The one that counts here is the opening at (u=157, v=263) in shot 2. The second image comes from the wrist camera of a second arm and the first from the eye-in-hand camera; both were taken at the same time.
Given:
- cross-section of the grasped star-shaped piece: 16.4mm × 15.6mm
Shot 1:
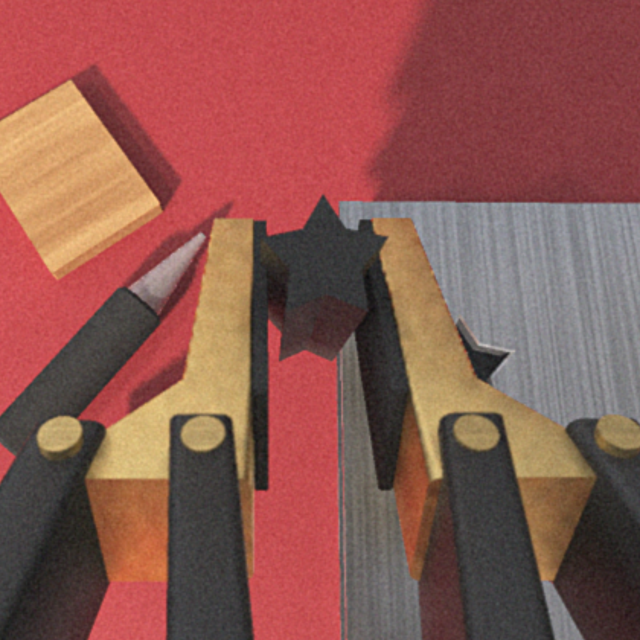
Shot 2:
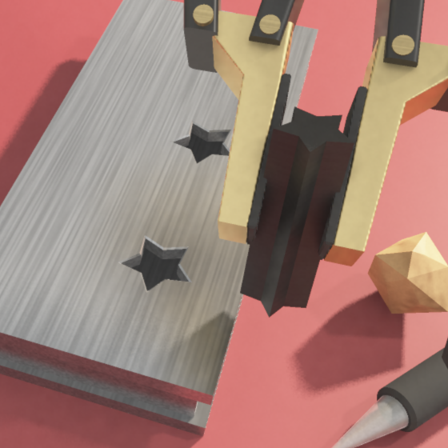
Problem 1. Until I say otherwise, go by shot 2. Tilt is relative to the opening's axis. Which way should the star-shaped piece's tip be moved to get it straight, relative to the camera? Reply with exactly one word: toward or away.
away
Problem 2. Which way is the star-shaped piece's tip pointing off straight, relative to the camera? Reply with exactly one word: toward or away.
toward
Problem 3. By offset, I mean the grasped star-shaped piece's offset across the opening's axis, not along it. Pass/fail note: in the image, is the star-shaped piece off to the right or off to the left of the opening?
Off to the right
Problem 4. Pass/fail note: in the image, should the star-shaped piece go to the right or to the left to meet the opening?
To the left
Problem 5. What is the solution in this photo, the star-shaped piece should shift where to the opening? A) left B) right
A
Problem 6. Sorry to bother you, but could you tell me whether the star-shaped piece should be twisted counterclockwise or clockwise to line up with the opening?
Clockwise
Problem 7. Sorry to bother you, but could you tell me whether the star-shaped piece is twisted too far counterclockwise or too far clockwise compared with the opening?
Counterclockwise
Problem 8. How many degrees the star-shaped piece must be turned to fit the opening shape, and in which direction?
2° clockwise
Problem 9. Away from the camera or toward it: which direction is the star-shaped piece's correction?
Away from the camera.
